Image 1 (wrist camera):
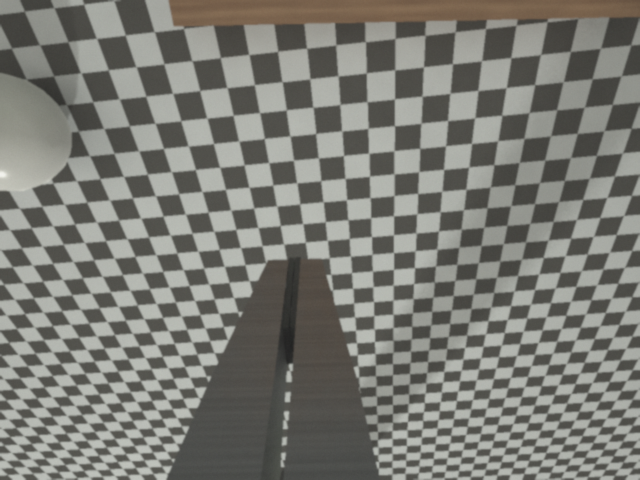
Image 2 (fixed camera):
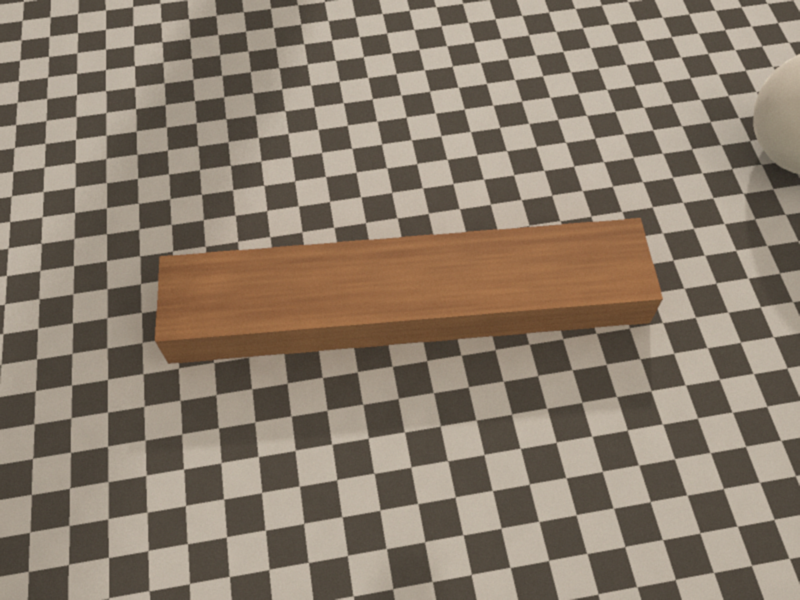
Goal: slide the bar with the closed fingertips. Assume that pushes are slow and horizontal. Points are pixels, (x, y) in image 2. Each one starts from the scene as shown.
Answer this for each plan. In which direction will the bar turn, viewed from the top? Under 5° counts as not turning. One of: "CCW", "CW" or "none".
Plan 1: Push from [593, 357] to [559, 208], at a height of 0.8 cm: CCW
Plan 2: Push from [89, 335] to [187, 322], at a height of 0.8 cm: none
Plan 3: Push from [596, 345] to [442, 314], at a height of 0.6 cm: CCW
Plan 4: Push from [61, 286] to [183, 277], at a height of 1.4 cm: none
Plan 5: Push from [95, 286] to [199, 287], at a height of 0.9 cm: none
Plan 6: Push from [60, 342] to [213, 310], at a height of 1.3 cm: none
